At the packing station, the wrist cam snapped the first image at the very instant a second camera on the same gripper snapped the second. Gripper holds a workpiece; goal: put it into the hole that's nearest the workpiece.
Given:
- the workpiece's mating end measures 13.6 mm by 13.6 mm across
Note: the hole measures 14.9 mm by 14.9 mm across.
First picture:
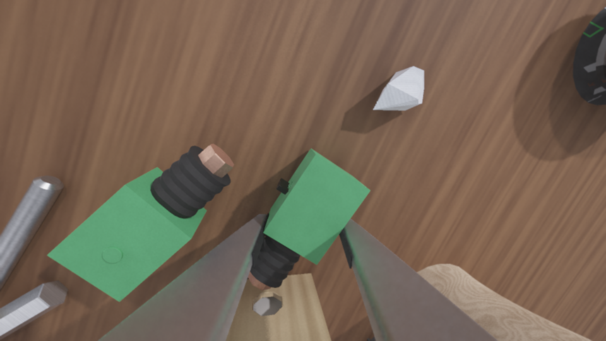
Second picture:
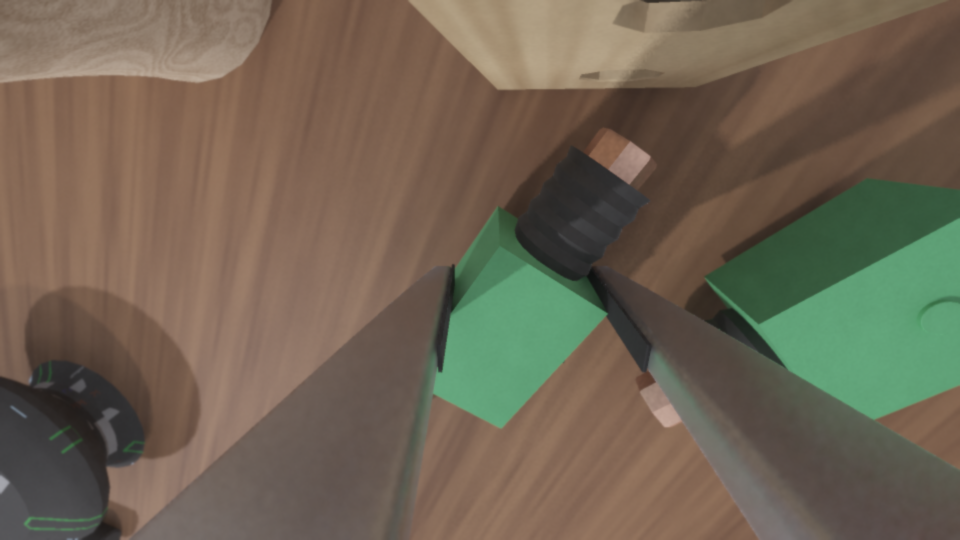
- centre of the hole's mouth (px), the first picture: (267, 302)
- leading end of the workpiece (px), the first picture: (259, 279)
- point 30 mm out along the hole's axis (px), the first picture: (266, 252)
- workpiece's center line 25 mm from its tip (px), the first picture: (285, 241)
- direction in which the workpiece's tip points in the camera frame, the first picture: [-0.55, 0.83, 0.11]
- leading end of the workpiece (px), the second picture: (629, 145)
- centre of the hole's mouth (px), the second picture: (619, 76)
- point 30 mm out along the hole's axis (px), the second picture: (602, 222)
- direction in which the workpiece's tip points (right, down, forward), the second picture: [0.54, -0.76, -0.35]
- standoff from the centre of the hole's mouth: 13.3 mm
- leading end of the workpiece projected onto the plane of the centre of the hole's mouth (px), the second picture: (638, 77)
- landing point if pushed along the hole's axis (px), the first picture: (259, 301)
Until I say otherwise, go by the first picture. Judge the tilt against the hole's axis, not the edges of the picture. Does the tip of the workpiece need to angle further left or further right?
Further right
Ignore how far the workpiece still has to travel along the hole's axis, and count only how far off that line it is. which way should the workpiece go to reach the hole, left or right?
right
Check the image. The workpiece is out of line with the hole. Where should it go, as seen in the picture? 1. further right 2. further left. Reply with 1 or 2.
1
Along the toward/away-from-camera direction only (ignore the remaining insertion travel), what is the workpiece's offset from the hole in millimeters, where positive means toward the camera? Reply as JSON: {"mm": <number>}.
{"mm": -1.8}
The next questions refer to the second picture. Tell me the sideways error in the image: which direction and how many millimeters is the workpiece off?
Right, 3.7 mm
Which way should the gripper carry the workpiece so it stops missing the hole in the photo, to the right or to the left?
It should carry it to the left.
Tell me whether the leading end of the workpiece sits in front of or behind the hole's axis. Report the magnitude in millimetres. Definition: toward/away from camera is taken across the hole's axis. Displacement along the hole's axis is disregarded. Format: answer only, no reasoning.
2.4 mm behind
